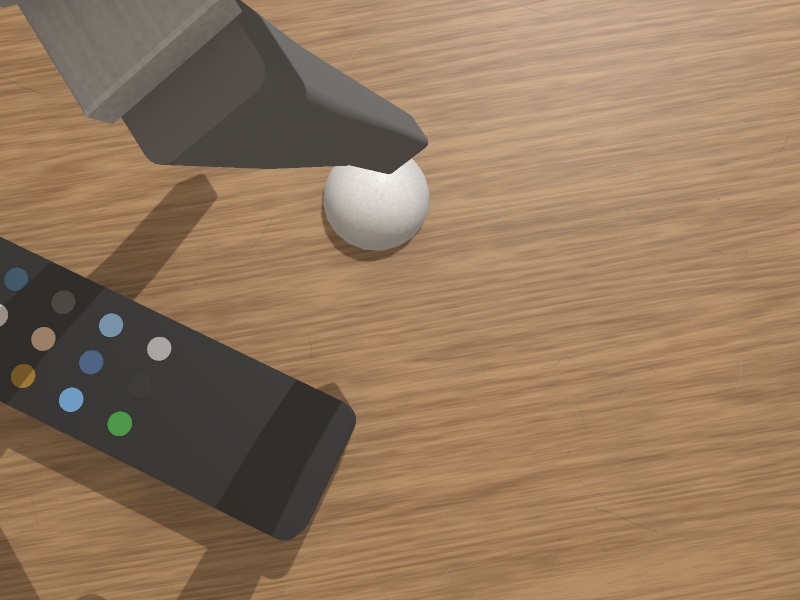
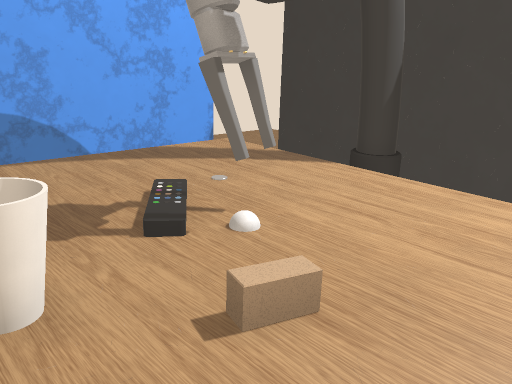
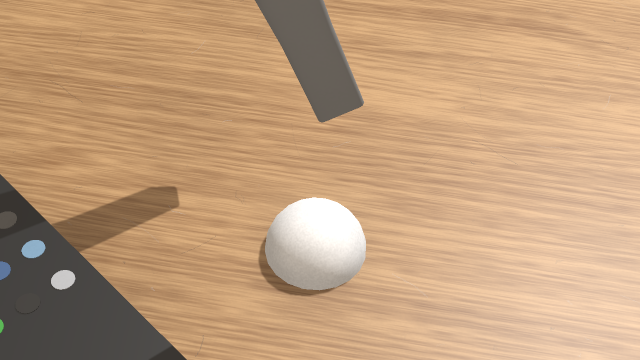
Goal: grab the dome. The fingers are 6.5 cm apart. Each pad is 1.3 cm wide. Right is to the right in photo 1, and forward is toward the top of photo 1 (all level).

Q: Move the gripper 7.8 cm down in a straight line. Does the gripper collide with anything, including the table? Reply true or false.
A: true
